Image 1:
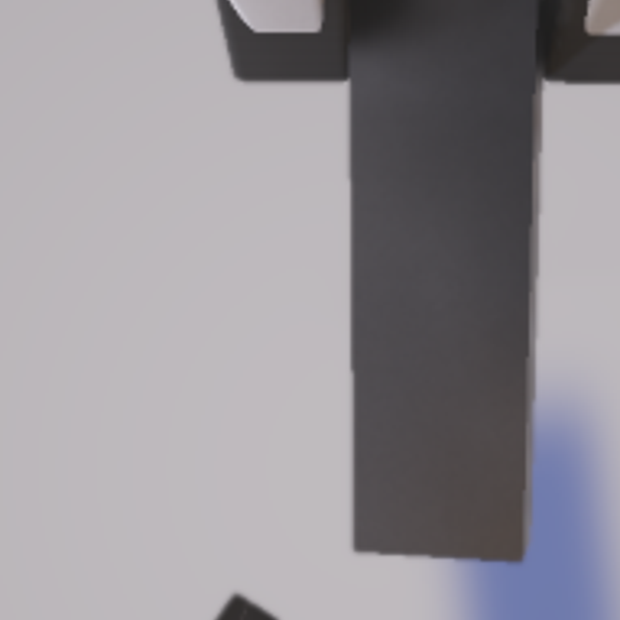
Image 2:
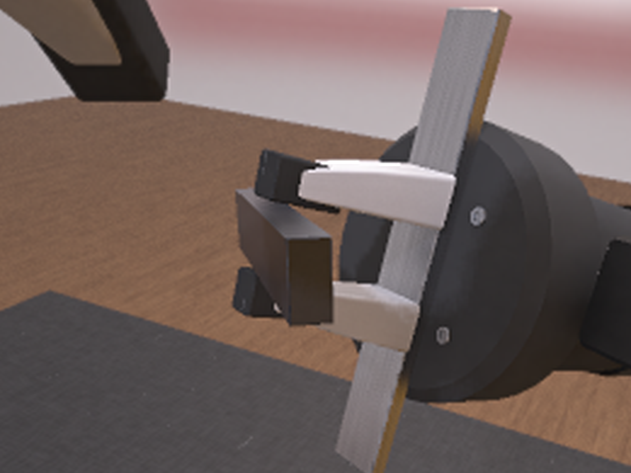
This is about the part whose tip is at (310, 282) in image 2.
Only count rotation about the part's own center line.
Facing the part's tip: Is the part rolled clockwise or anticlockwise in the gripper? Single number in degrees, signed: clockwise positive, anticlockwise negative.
-15
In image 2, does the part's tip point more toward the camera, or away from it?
toward
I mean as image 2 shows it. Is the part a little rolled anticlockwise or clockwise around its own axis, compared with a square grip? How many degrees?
15° anticlockwise
